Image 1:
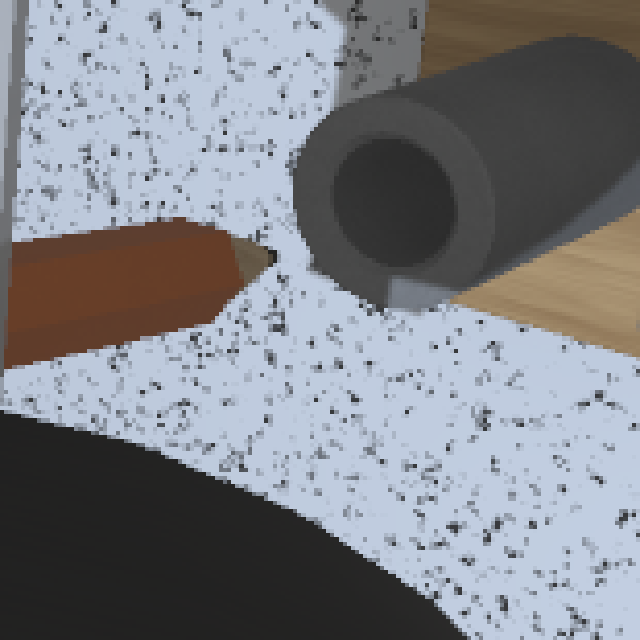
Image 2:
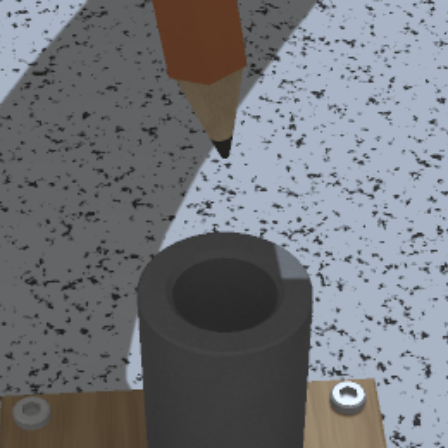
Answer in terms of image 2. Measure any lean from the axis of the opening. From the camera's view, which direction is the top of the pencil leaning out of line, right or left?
Left
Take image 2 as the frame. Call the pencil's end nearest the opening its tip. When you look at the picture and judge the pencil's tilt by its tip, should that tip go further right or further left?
The tip should go further left.
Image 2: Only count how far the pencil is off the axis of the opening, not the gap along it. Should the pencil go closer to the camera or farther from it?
Closer
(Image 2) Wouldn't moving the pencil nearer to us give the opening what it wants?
Yes
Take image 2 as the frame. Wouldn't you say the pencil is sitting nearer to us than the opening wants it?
No
